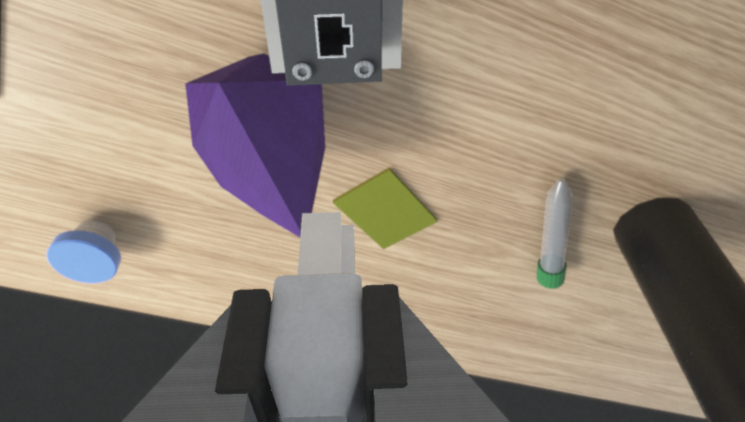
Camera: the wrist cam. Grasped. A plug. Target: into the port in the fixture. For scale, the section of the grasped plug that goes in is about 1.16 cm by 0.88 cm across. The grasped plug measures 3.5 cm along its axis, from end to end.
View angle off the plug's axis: 47°
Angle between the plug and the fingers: 0°
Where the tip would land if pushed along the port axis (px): (330, 36)
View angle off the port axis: 26°
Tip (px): (323, 234)
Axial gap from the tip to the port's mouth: 79 mm
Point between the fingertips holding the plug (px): (319, 318)
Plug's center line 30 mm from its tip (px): (318, 394)
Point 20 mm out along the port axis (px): (329, 70)
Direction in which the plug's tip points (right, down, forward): [-0.02, -0.68, 0.73]
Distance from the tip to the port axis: 0 mm
